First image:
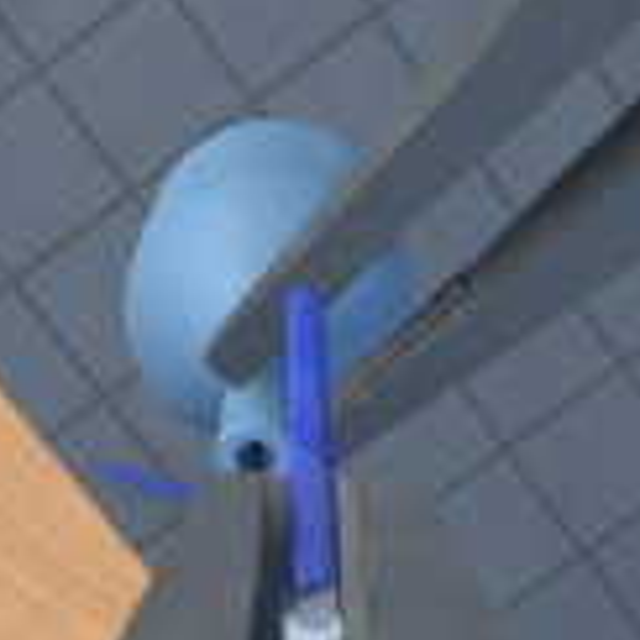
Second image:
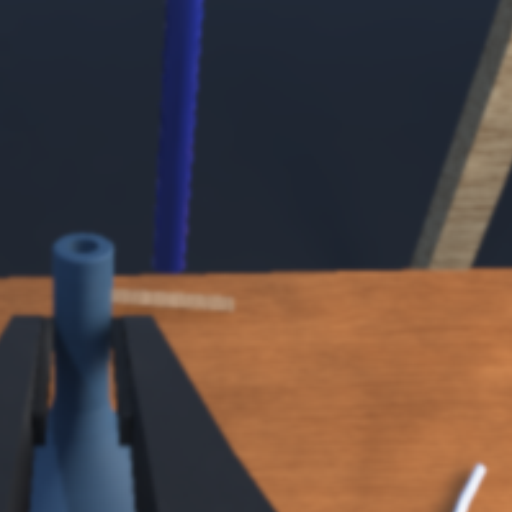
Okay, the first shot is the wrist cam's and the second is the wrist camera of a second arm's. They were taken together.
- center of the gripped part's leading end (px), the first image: [305, 302]
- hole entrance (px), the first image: [255, 459]
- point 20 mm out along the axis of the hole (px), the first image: [248, 528]
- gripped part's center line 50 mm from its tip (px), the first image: [311, 476]
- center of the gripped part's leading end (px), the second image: [168, 266]
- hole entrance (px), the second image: [83, 246]
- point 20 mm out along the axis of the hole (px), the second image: [84, 129]
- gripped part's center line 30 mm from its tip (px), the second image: [181, 43]
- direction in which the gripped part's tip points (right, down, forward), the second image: [0.00, 0.87, 0.48]
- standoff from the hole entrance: 8 mm
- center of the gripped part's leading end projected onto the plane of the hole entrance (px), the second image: [164, 318]
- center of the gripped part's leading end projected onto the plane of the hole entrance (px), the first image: [306, 281]
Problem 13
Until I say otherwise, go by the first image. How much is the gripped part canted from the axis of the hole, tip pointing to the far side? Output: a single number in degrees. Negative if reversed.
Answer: 0
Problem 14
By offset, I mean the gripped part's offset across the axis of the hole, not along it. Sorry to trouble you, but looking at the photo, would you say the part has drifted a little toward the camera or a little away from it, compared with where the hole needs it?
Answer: toward
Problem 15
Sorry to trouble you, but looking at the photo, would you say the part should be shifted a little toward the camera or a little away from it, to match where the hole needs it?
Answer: away
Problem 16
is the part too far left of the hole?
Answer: no
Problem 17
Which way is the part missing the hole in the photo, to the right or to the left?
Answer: It's missing it to the right.
